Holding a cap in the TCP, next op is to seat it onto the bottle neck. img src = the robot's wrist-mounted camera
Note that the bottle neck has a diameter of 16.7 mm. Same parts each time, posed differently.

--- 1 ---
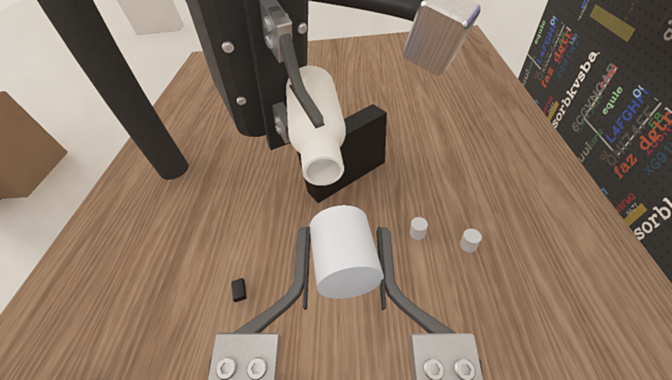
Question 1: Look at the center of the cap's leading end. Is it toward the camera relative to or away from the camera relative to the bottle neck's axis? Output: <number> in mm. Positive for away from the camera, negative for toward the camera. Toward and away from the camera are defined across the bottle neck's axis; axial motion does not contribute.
1.8
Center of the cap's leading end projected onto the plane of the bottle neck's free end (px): x=329, y=173
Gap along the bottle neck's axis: 25.2 mm

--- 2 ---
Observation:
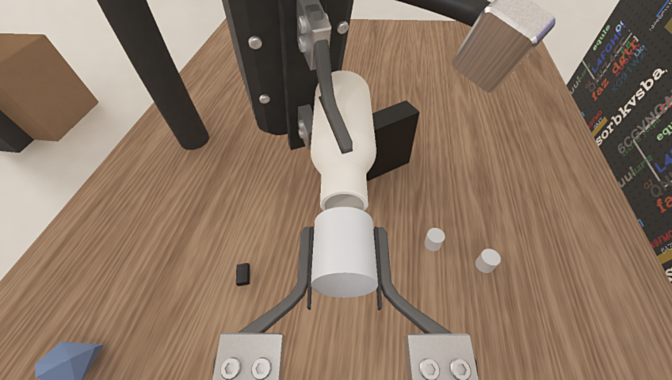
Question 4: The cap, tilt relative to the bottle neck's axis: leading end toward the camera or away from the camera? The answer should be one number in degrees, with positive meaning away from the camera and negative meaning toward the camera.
0
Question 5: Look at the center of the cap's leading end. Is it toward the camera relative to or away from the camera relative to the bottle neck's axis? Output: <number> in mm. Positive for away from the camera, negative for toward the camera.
3.8
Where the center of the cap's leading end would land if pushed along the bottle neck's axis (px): x=343, y=212
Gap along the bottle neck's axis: 4.7 mm

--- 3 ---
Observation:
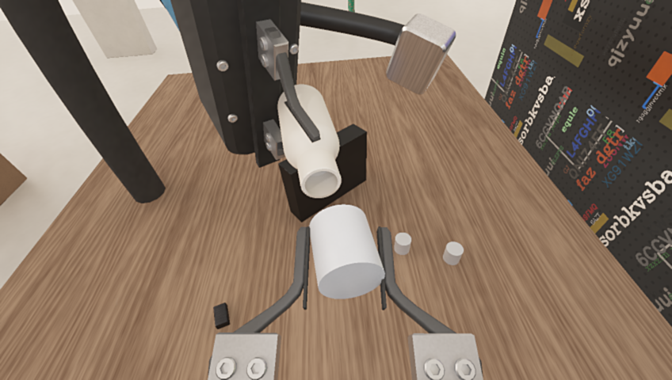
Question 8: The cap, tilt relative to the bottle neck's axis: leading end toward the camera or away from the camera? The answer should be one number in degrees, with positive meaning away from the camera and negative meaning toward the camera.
0
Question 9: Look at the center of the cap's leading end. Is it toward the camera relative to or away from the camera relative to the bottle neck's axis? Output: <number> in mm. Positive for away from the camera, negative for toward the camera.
-1.6
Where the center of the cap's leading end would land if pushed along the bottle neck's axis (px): x=325, y=179
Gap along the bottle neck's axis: 23.8 mm

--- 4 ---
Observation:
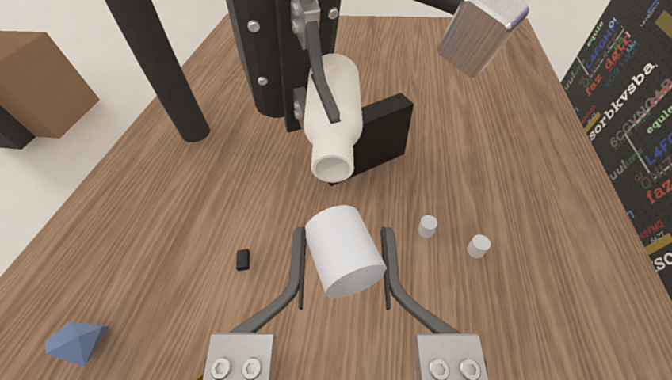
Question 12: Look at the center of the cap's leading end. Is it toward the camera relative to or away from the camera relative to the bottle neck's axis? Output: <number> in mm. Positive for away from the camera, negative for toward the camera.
1.7
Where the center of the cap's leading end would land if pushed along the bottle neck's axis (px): x=332, y=172
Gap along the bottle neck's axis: 23.9 mm

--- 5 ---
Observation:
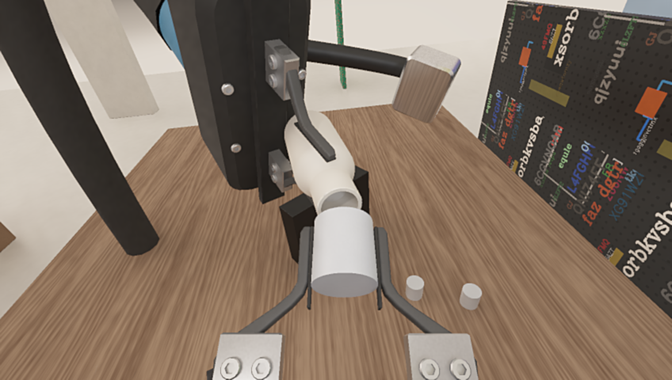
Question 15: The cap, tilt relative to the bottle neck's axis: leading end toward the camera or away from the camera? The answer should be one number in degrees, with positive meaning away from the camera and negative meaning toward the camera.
-13
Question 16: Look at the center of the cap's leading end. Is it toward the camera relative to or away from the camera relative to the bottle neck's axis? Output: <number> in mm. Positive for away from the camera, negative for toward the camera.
3.1
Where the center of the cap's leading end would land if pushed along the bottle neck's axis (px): x=339, y=214
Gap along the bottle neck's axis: 5.0 mm

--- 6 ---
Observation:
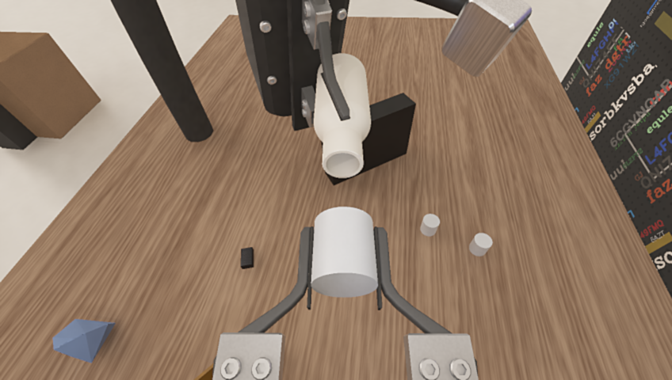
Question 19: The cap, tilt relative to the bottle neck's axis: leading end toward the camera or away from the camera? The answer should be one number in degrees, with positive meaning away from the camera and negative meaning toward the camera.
0
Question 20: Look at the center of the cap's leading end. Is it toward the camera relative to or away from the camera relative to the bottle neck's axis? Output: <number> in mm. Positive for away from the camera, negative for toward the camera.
0.0
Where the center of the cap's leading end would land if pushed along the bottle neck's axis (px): x=342, y=164
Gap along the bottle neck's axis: 27.8 mm

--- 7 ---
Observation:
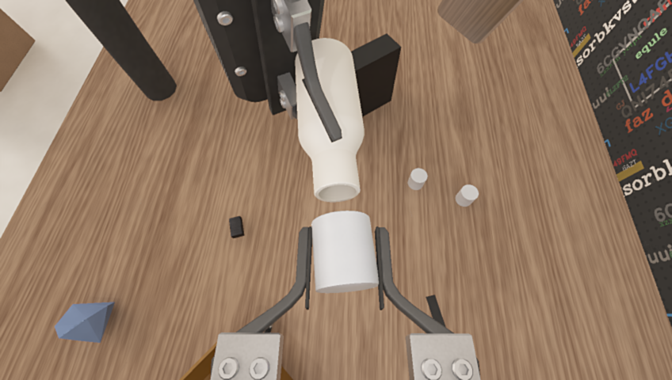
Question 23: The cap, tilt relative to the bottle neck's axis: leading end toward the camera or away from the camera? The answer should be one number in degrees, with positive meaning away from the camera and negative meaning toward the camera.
0
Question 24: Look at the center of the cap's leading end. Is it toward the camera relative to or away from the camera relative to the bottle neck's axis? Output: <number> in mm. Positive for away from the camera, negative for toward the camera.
0.0
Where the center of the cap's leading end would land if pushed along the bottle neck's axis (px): x=337, y=193
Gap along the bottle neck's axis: 10.8 mm

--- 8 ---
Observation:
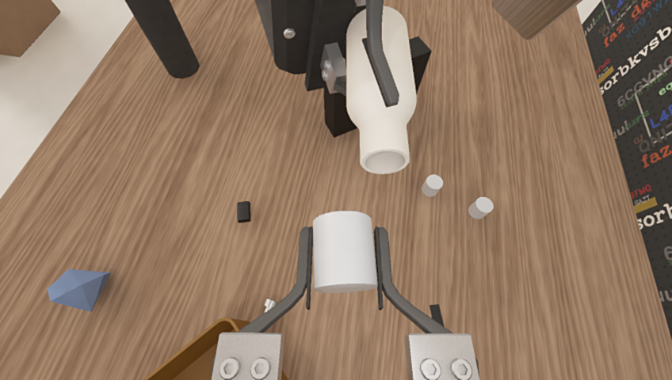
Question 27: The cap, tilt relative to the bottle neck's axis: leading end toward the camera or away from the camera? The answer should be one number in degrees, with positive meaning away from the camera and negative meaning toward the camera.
-1
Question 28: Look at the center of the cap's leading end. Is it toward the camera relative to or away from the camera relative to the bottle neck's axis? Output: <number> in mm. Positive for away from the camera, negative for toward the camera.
9.3
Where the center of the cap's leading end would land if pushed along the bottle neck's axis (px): x=342, y=176
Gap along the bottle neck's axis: 17.7 mm
